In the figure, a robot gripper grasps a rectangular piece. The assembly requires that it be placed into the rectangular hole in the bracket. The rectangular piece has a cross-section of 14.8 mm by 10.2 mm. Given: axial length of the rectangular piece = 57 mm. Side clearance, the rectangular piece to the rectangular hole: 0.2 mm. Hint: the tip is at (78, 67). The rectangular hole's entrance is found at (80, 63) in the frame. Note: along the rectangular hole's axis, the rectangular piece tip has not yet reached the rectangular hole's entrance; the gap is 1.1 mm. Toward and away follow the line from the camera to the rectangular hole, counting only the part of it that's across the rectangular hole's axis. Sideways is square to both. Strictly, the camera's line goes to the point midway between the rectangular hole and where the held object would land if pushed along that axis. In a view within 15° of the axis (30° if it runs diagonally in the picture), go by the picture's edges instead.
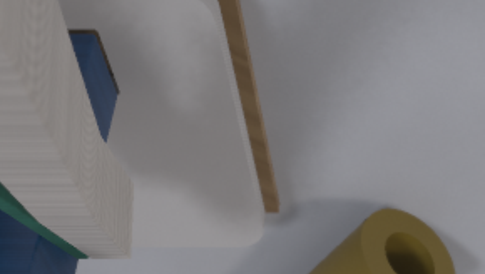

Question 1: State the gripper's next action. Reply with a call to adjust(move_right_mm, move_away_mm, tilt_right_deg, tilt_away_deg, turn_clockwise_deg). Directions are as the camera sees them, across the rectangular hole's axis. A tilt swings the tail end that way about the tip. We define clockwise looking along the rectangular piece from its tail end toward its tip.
adjust(0.1, 0.0, 0, 0, 0)
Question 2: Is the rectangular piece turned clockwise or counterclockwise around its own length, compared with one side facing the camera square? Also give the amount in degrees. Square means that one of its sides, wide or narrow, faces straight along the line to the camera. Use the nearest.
Counterclockwise, 28.0°
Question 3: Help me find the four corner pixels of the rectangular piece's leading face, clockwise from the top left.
(36, 34), (94, 33), (118, 98), (64, 98)
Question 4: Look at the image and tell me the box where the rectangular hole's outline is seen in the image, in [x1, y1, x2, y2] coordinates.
[36, 29, 120, 95]
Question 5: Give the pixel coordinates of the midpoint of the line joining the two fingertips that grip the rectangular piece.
(46, 220)
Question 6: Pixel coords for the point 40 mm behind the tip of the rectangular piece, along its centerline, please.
(31, 239)
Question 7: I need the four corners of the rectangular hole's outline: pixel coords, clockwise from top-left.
(36, 29), (97, 29), (120, 94), (64, 95)
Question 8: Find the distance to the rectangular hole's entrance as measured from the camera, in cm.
19.1 cm
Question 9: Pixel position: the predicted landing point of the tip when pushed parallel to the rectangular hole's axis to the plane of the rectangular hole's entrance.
(80, 63)
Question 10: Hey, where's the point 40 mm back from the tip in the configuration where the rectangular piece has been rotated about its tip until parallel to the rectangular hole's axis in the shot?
(31, 240)
